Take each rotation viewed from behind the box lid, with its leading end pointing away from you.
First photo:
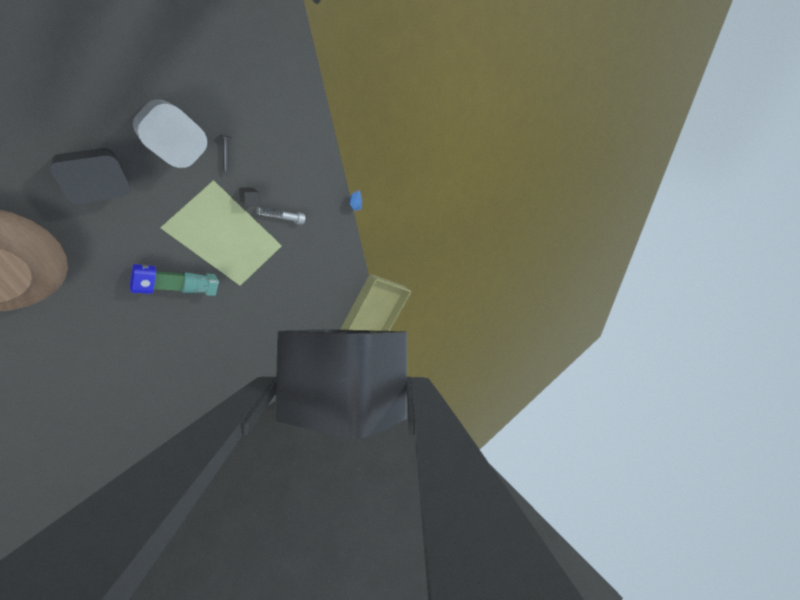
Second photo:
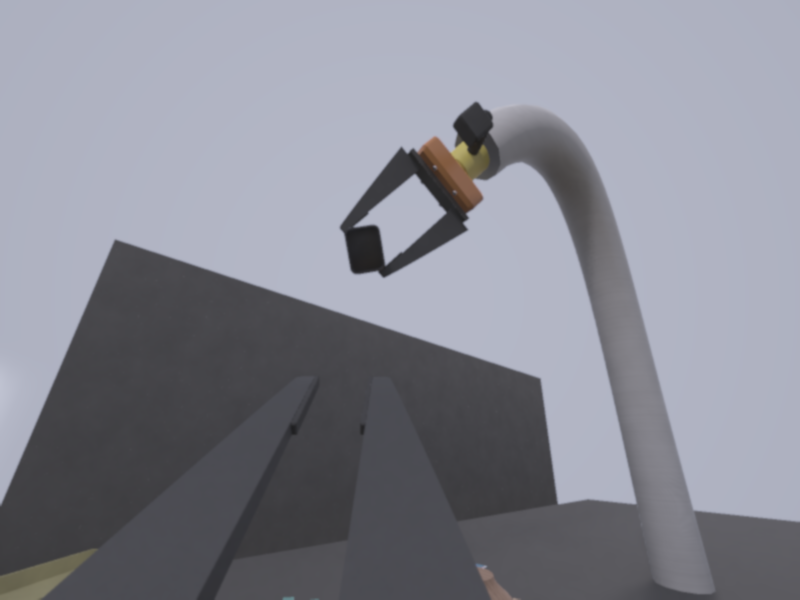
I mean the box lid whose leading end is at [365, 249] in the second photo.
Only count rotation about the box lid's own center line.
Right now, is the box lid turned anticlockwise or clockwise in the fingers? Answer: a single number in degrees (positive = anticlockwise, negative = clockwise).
31.8
